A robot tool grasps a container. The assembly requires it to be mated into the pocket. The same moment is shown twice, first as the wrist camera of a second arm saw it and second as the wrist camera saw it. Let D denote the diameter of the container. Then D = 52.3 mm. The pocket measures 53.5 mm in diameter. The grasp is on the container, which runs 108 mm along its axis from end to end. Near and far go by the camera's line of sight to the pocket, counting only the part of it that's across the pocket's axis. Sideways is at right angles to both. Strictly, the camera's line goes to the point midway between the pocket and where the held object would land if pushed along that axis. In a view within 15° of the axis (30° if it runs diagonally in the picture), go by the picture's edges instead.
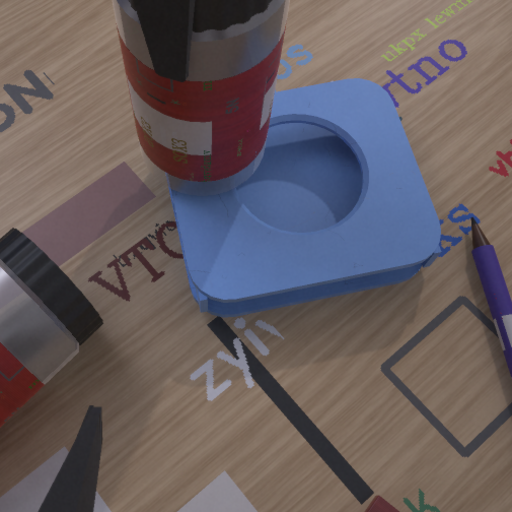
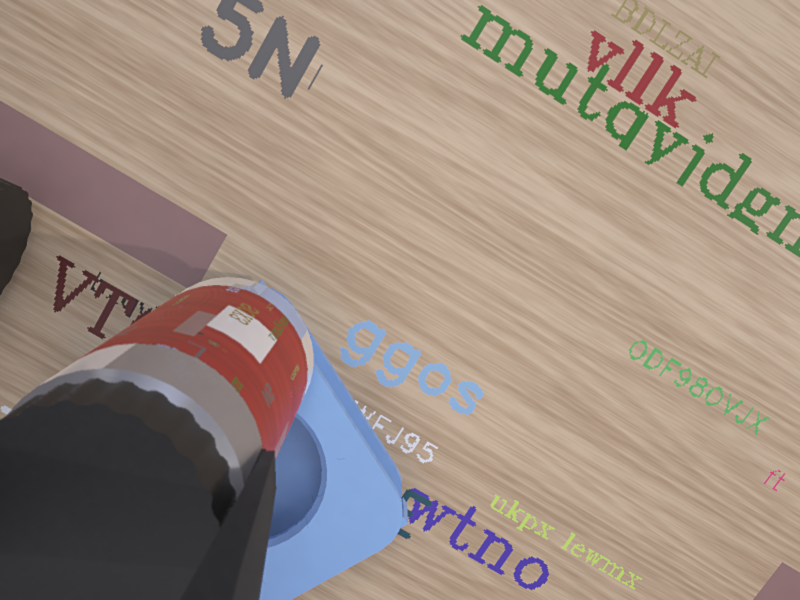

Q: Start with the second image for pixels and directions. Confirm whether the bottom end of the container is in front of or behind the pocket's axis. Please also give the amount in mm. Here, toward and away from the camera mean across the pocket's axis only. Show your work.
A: The second image: leading end at (234, 355), pocket at (242, 473)
The first image: leading end at (202, 141), pocket at (298, 172)
Let g be the gap along the axis, d the offset away from the second image's camera, and s the offset to the right in the second image
s ≈ -22.1 mm
In the second image it looks -32.3 mm out along the axis: 0.45 g + 0.89 d + 0.08 s = -32.3
In the first image it looks 3.8 mm out along the axis: 0.53 g - 0.5 d + 0.69 s = 3.8
Solving: g = 2.4 mm, d = -35.5 mm
Answer: in front, 35.5 mm
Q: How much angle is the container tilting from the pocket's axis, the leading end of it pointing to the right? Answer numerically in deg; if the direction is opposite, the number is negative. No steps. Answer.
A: 1
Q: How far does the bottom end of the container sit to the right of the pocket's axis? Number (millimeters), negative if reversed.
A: -22.1
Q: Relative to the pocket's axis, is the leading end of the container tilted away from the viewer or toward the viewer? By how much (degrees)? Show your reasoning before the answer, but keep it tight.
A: If it were straight, the container would be seen about 20° from end-on
It's seen about 22° from end-on
Its tail end leans 22 - 20 = 2° away from the viewer, so its leading end points toward the viewer
Answer: toward, 2°
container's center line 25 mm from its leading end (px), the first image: (202, 107)
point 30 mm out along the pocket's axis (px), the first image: (309, 129)
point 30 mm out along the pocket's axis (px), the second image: (221, 516)
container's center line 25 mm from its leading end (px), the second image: (212, 380)
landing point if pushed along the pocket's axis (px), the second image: (235, 353)
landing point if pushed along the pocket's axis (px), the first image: (202, 145)
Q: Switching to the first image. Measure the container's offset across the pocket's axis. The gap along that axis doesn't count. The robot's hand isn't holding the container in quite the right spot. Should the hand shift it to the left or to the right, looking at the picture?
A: It should shift it to the right.
